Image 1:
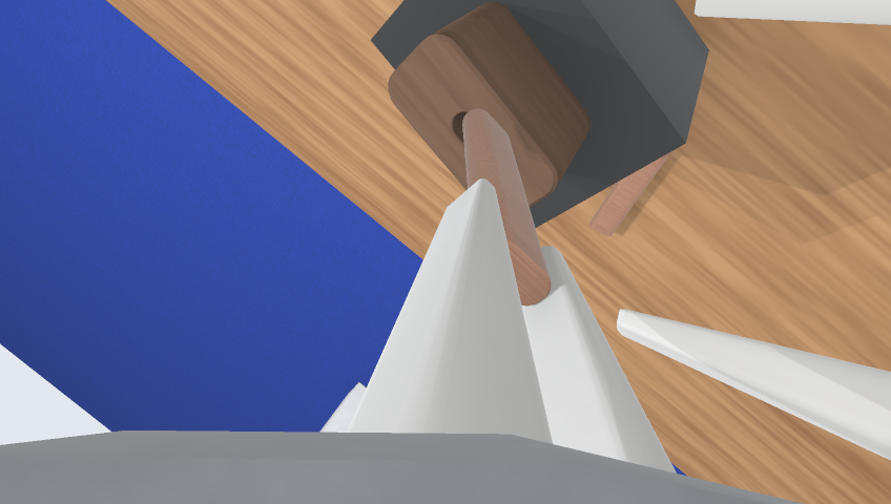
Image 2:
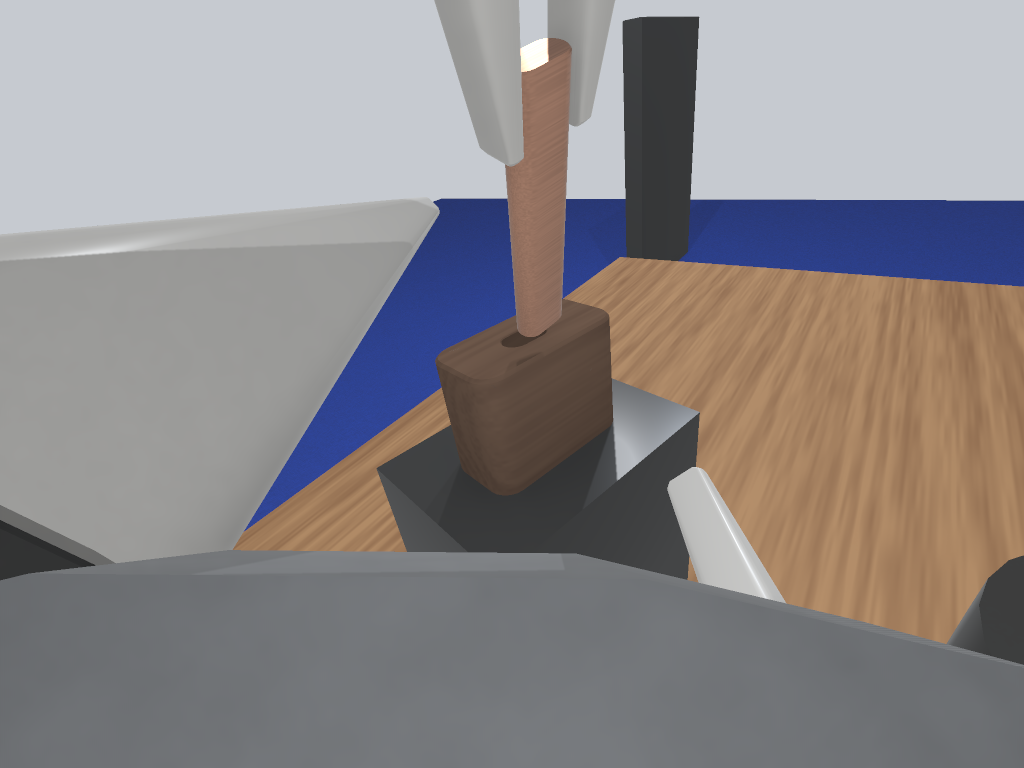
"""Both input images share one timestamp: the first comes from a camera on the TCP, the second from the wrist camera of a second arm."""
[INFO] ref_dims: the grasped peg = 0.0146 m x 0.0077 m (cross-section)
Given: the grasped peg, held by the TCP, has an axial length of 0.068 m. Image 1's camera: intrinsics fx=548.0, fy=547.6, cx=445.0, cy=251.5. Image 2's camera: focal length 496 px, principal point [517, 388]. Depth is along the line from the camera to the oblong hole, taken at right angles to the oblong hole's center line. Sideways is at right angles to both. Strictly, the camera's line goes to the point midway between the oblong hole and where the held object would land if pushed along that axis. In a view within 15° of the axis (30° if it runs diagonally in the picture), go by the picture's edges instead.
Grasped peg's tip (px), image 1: [486, 131]
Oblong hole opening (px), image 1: [474, 136]
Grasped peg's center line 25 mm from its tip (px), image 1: [493, 169]
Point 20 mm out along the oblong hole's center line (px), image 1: [444, 167]
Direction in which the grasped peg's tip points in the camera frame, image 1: [0.00, -0.52, 0.85]
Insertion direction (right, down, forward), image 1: [0.42, -0.55, 0.73]
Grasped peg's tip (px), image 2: [539, 320]
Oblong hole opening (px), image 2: [523, 335]
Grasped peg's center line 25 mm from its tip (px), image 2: [538, 251]
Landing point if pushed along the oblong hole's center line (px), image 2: [542, 343]
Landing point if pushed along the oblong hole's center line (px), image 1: [495, 121]
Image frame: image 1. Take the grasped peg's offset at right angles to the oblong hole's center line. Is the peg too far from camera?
No
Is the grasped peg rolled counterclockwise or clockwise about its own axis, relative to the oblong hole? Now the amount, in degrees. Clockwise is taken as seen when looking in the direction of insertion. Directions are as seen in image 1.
0 degrees
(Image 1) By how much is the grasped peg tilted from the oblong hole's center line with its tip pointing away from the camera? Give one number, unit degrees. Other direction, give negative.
+20
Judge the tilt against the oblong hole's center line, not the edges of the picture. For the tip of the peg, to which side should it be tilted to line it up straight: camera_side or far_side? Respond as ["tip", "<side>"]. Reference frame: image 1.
["tip", "camera_side"]
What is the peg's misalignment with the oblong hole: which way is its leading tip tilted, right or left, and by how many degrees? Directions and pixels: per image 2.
Left, 3 degrees
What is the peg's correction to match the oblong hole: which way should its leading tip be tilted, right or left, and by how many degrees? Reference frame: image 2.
Right, 3 degrees
